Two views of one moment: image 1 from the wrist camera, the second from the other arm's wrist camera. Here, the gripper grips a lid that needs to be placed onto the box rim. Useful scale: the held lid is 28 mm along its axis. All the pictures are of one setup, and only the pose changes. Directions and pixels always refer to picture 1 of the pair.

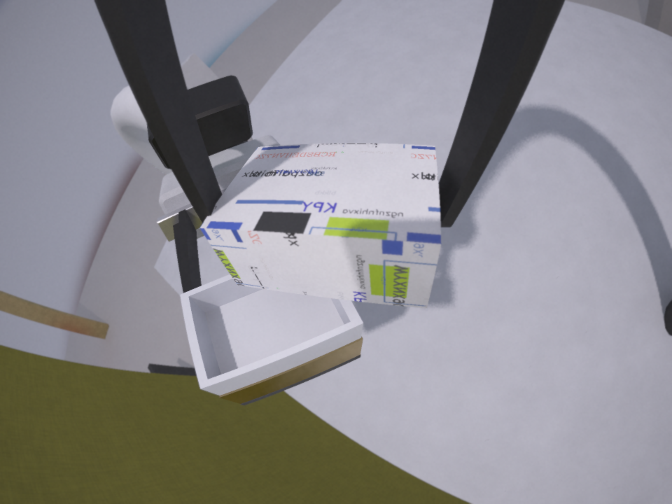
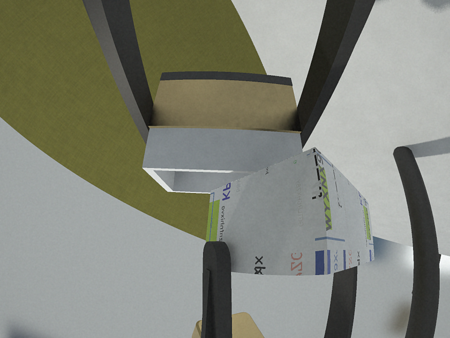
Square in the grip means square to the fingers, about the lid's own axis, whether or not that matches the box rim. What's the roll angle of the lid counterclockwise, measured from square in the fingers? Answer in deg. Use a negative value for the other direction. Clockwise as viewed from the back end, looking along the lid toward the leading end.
-14

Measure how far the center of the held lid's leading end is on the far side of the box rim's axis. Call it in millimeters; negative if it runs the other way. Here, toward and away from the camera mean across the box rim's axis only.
11.6

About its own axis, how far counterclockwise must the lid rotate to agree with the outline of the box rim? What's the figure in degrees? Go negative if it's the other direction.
37

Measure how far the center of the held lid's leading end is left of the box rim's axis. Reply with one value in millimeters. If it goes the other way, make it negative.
-30.6

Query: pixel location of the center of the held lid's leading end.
(338, 246)

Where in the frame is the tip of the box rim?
(261, 309)

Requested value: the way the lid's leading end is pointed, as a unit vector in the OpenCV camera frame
[0.14, 0.64, 0.76]

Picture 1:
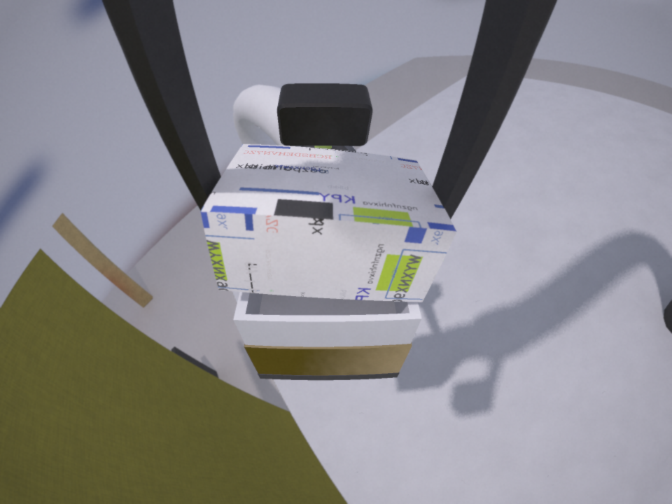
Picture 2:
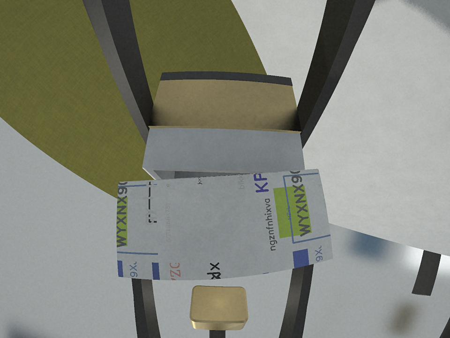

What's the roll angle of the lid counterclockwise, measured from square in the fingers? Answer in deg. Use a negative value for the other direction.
0

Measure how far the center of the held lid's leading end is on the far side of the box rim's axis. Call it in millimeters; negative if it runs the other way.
6.6

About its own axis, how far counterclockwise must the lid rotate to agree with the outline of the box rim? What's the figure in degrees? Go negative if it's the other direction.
0

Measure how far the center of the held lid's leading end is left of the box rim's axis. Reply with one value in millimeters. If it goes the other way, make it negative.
1.3

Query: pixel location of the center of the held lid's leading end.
(322, 250)

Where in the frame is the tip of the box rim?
(327, 274)

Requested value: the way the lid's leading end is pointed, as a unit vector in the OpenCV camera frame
[-0.12, 0.74, 0.67]

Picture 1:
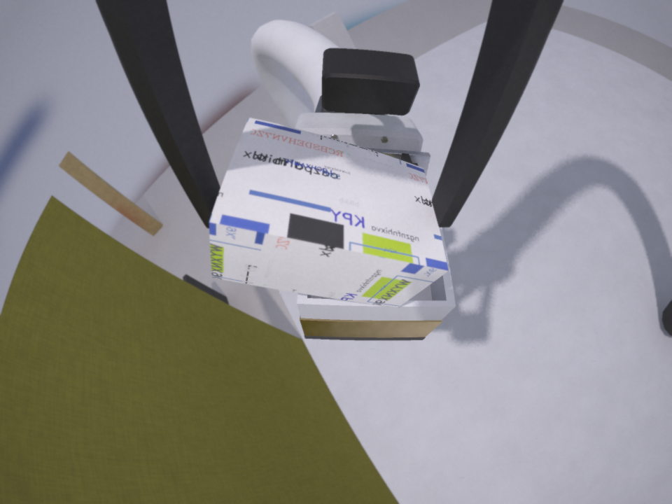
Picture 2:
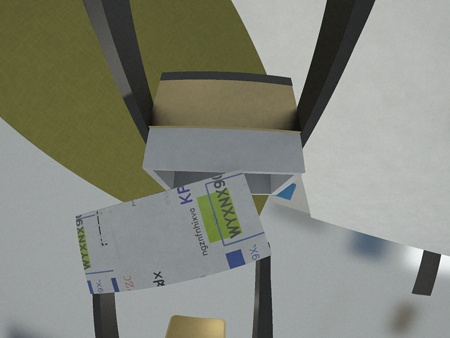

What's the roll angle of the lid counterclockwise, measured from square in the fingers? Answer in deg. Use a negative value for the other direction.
-2

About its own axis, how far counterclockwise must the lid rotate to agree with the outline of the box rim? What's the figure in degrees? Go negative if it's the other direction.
-1

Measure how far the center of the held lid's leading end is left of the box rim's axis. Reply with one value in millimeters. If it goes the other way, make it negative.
23.0

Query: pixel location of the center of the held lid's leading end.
(314, 240)

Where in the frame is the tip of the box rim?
(377, 259)

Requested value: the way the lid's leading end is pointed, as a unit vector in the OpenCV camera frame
[-0.34, 0.50, 0.80]

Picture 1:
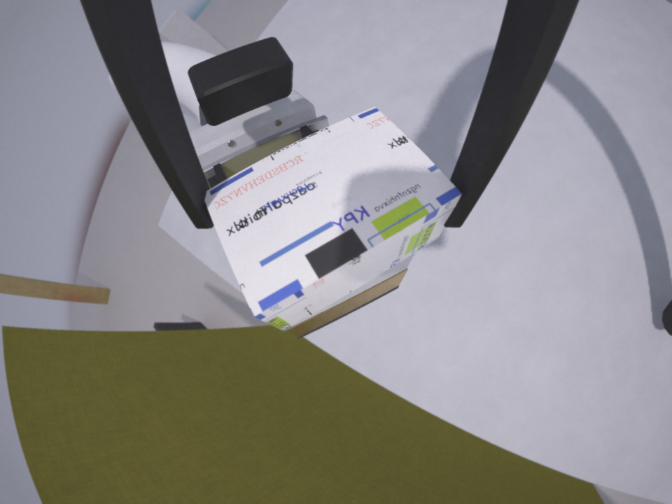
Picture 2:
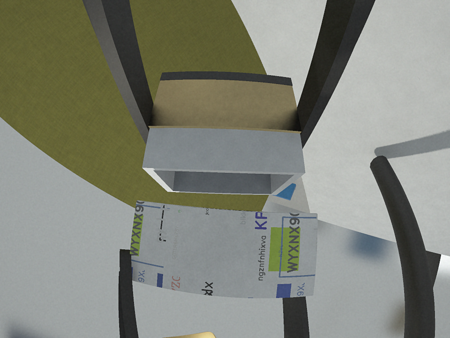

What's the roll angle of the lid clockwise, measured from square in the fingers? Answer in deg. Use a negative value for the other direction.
-30

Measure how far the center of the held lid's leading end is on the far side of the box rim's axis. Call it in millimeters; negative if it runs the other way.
-1.6

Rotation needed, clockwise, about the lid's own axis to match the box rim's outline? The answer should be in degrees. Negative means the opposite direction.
3

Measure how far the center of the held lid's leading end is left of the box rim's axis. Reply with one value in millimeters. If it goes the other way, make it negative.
-2.6

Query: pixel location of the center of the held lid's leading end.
(333, 235)

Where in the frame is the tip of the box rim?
(328, 247)

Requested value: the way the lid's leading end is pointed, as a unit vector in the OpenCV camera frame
[0.08, 0.38, 0.92]
